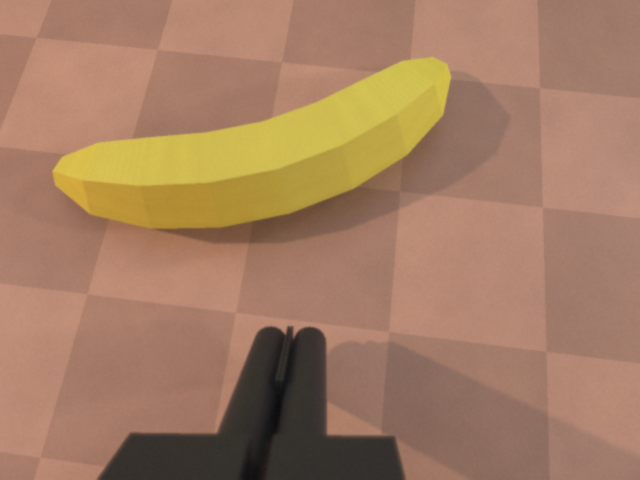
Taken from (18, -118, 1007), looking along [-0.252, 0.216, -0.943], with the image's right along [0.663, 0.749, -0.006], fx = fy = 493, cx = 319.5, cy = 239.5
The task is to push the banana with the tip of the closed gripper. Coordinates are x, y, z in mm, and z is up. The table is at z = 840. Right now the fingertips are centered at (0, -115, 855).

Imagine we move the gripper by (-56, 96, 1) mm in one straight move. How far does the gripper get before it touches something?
About 48 mm
